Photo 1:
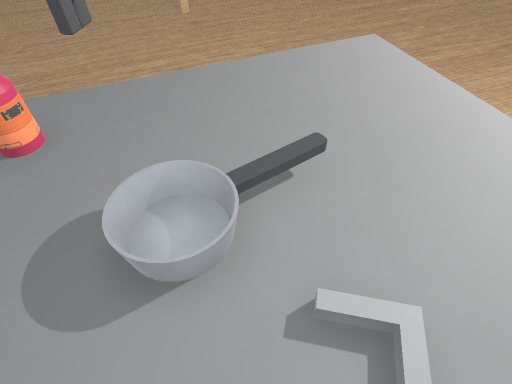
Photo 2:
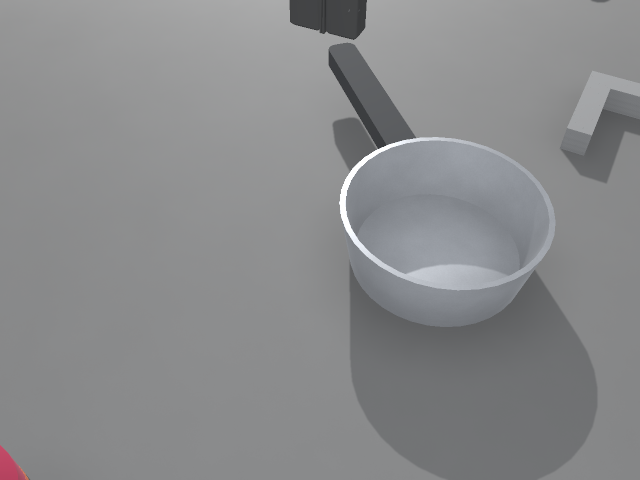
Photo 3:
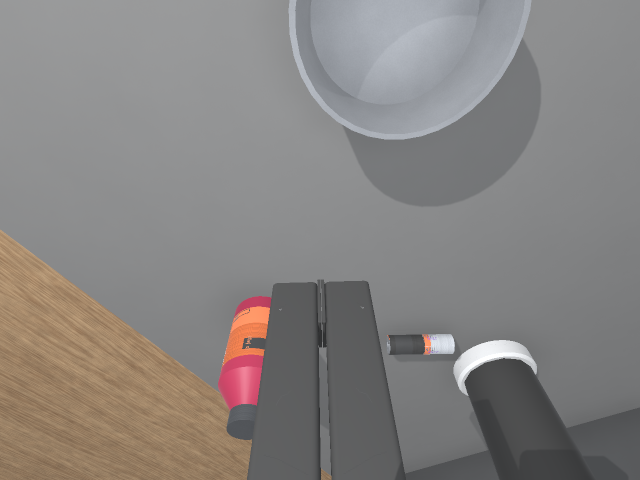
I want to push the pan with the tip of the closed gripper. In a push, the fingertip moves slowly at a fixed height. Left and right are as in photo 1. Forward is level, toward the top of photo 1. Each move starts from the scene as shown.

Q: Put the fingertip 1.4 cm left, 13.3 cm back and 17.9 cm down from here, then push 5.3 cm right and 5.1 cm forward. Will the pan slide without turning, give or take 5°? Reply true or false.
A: true

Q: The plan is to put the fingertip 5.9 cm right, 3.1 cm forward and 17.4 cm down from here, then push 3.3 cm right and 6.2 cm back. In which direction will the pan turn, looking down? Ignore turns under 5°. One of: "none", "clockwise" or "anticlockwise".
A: clockwise

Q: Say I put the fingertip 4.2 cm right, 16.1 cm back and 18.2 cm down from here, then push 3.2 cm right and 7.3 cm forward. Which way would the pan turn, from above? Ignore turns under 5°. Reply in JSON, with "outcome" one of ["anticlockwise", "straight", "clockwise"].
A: {"outcome": "anticlockwise"}

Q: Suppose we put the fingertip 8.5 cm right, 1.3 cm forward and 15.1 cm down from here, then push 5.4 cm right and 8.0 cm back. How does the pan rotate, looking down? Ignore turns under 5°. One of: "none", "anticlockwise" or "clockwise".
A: clockwise

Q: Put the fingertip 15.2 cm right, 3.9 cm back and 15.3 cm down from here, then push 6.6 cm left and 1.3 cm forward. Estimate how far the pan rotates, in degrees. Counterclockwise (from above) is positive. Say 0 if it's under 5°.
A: 20

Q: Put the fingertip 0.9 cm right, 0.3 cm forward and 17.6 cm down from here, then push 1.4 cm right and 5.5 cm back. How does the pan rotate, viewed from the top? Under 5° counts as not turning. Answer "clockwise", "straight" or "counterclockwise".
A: counterclockwise

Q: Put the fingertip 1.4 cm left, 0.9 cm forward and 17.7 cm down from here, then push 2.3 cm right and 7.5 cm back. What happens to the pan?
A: It slides, and turns counterclockwise by about 30° (seen from above).

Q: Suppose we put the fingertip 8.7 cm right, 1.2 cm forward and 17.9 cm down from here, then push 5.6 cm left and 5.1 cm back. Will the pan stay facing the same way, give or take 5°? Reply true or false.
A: false

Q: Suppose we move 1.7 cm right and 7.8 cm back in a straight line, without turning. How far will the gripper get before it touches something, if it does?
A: All the way

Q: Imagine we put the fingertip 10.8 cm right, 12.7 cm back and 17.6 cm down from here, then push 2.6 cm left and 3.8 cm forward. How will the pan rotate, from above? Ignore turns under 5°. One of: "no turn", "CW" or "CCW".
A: no turn
